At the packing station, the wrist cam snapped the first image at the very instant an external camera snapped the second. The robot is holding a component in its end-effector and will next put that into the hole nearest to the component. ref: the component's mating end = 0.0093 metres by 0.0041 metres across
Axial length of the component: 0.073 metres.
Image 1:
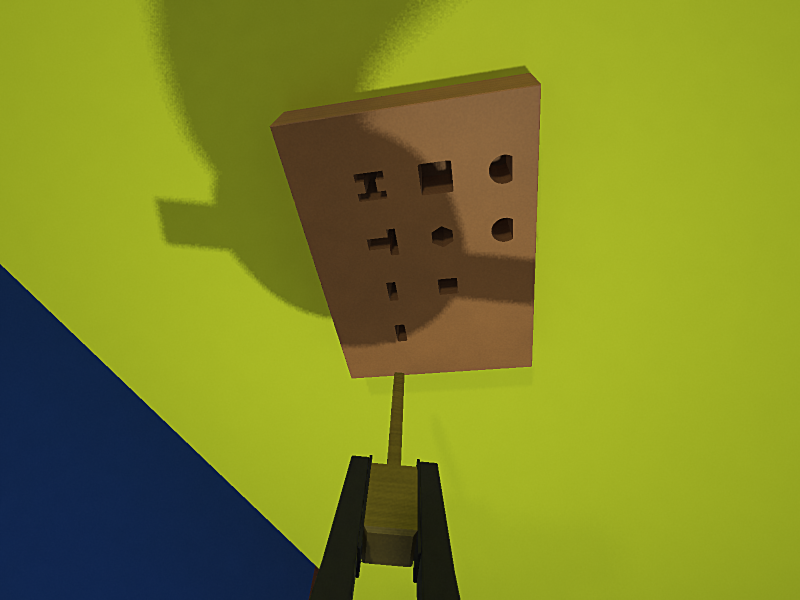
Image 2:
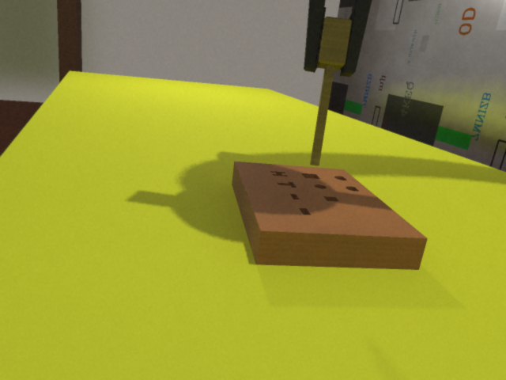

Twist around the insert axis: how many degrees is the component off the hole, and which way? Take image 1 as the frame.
13°, clockwise

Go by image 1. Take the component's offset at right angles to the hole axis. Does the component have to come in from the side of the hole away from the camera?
Yes

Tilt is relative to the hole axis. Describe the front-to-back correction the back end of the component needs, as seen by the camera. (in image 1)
Leaning away from the camera

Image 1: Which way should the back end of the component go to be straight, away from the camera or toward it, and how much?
Away from the camera, 14 degrees.

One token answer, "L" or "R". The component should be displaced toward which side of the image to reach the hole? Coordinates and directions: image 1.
L
